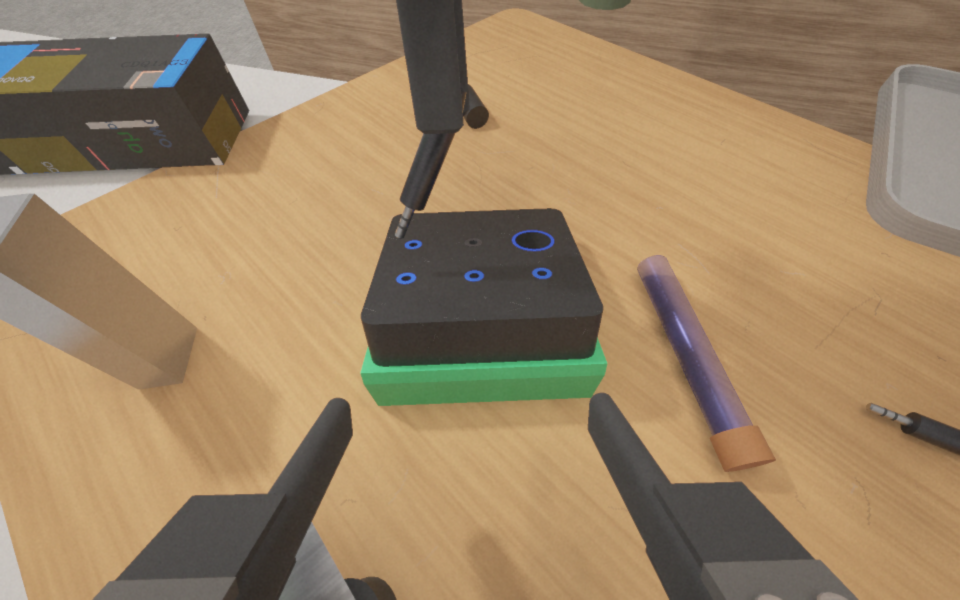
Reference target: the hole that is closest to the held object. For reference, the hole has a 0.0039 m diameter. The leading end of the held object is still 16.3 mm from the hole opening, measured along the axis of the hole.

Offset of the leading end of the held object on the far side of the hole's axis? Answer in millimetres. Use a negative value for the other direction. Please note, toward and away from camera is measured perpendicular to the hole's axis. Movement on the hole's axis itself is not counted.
2.7

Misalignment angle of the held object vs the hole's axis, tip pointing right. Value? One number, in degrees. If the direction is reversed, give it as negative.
-26

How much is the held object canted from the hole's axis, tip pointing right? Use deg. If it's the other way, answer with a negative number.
-26

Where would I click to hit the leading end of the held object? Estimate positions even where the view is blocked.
(399, 236)

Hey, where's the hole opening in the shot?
(406, 278)

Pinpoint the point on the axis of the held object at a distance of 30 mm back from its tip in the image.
(428, 160)

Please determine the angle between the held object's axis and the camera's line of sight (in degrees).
60 degrees

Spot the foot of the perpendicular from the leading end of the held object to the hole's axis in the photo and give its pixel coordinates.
(399, 240)

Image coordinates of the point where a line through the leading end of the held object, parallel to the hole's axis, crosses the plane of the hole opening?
(405, 274)
